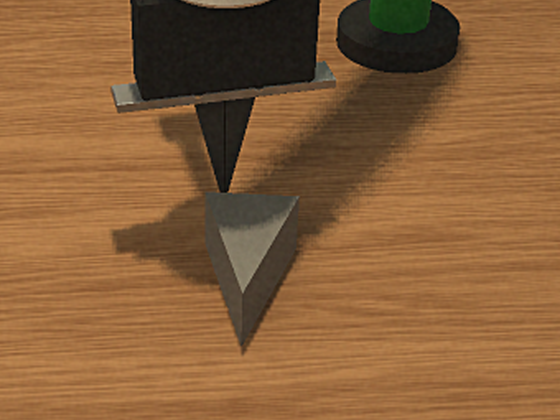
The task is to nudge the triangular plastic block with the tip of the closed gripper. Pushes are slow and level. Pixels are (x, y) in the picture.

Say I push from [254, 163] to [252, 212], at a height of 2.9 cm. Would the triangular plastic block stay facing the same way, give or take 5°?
Yes
